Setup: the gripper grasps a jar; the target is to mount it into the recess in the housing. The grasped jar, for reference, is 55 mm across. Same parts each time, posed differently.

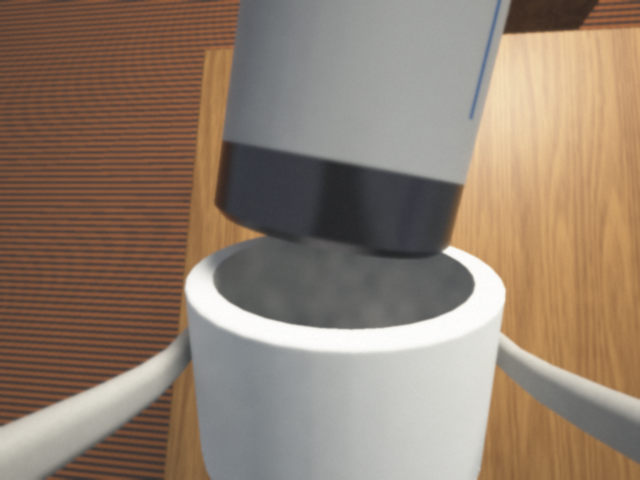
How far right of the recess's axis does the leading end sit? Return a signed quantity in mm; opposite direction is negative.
-2.8

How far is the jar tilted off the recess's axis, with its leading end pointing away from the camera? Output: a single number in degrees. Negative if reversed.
-6
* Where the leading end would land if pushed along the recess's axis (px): (330, 256)
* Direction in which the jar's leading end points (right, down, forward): [-0.18, 0.97, 0.19]

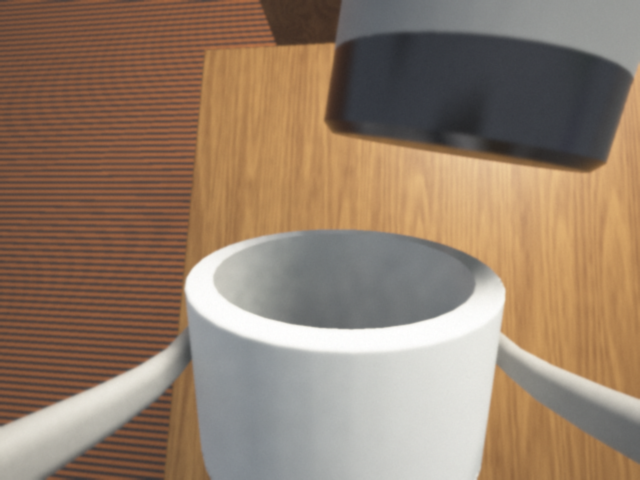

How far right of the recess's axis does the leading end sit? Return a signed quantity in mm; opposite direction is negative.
22.0

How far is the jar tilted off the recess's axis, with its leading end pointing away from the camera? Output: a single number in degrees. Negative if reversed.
-5
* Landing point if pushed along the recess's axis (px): (440, 264)
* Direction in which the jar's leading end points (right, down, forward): [-0.16, 0.96, 0.23]

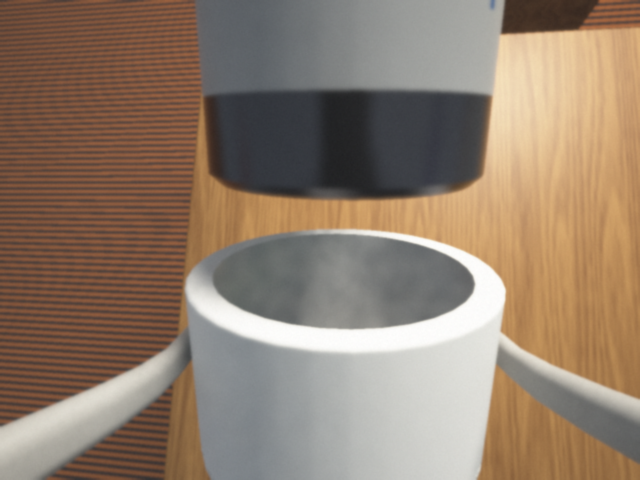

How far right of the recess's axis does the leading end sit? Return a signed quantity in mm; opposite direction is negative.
0.0

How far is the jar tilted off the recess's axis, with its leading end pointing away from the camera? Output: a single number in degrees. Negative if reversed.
0
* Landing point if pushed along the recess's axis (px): (341, 267)
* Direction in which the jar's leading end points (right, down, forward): [0.00, 0.96, 0.28]

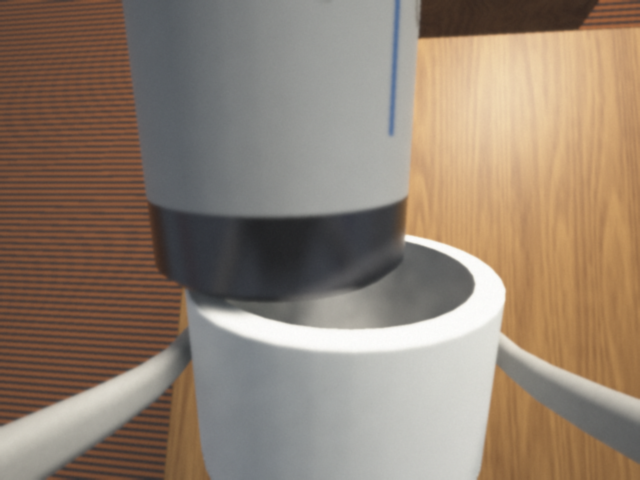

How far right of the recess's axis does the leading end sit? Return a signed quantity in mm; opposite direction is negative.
-13.5

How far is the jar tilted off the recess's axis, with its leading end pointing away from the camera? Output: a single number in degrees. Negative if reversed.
0
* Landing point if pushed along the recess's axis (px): (283, 262)
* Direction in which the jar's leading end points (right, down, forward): [0.00, 0.96, 0.28]

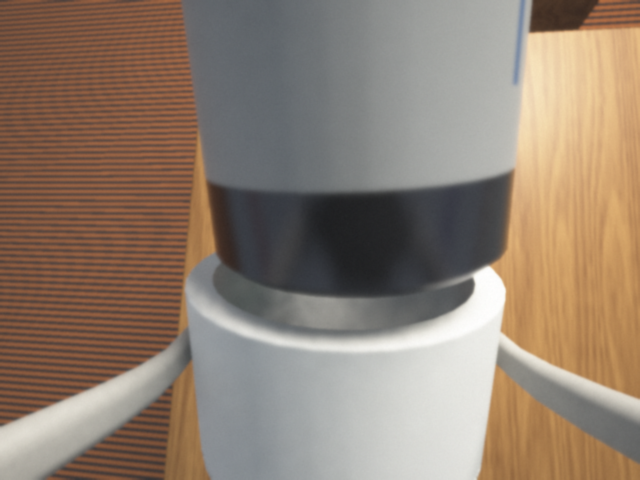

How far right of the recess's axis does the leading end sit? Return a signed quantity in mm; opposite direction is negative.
3.0

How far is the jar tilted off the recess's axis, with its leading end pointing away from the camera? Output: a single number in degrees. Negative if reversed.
1
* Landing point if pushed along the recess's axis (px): (355, 280)
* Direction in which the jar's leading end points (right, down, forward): [0.05, 0.95, 0.30]

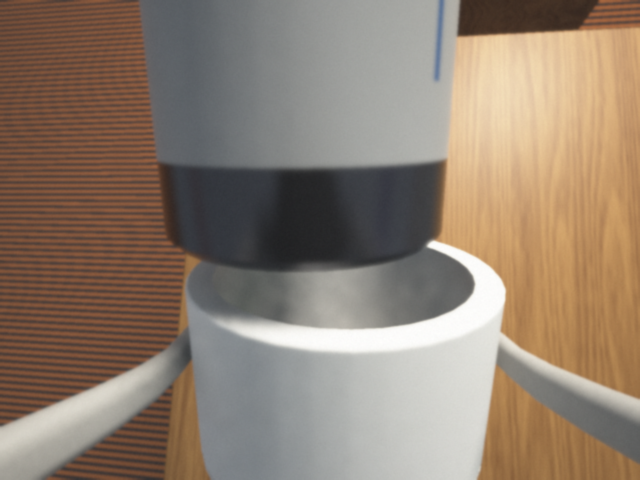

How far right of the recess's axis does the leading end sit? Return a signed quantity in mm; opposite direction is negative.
-8.0

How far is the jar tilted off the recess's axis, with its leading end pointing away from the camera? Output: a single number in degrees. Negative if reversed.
-1
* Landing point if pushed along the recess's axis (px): (305, 273)
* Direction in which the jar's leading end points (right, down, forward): [0.01, 0.97, 0.26]

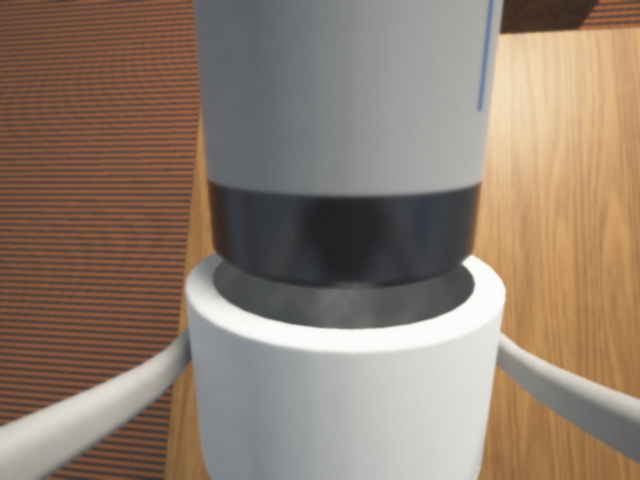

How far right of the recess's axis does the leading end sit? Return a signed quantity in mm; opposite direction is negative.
-0.3

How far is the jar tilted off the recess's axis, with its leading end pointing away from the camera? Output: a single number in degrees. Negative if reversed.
0
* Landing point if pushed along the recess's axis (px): (340, 267)
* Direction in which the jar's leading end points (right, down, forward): [0.00, 0.96, 0.28]

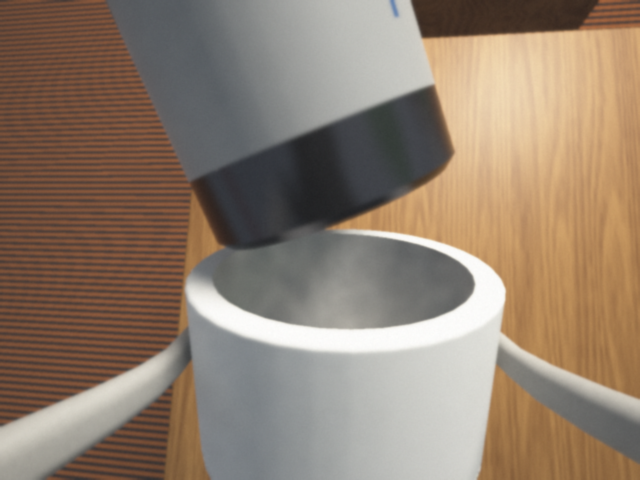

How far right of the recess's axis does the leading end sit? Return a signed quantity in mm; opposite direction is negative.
-1.8

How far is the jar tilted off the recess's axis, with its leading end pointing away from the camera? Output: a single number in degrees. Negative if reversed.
-2
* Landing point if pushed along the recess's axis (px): (334, 260)
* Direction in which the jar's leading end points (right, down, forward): [0.36, 0.91, 0.22]
